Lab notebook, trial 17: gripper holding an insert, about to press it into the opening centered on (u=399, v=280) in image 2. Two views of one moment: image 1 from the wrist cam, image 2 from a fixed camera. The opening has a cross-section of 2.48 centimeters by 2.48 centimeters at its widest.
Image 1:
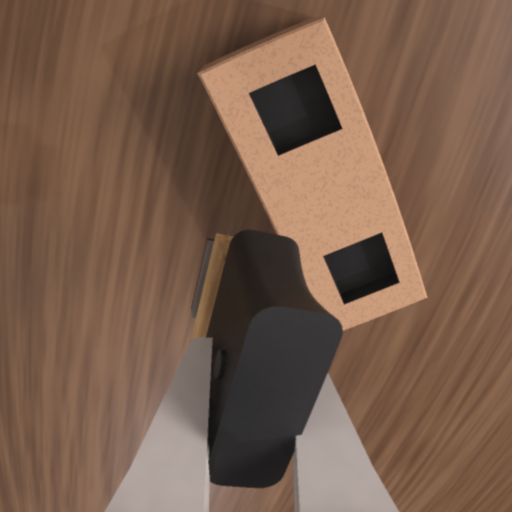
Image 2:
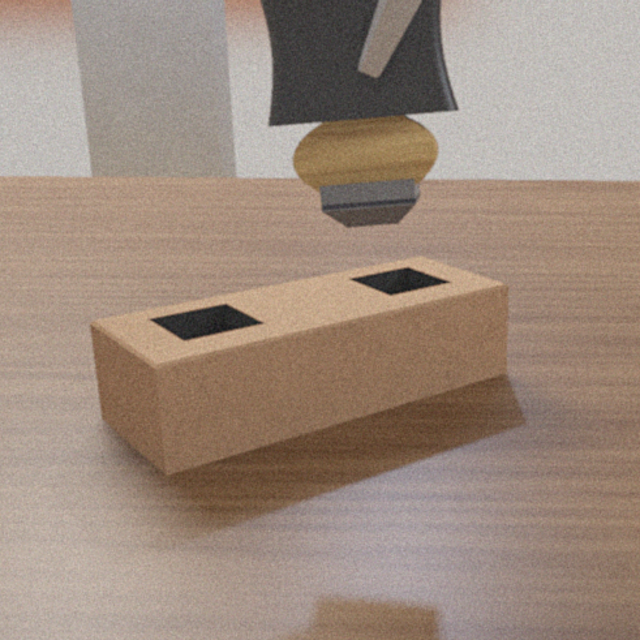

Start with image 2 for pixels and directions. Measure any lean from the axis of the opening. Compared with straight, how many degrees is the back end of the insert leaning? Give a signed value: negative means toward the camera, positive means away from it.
+7°

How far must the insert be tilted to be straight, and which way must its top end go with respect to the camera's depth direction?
7 degrees, top end toward the camera

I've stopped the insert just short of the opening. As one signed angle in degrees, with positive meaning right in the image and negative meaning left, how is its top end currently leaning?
-4°

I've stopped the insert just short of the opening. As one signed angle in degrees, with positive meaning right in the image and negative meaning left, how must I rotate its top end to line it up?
4°

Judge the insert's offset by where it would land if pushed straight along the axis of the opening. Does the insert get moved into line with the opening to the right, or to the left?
right

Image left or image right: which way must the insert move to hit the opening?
Image right

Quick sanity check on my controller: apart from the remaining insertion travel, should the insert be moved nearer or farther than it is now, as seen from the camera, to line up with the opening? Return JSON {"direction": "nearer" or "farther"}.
{"direction": "farther"}

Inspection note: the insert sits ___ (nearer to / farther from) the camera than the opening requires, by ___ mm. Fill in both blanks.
Nearer to, 51.3 mm

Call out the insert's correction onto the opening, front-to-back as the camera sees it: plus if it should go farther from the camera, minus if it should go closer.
+51.3 mm
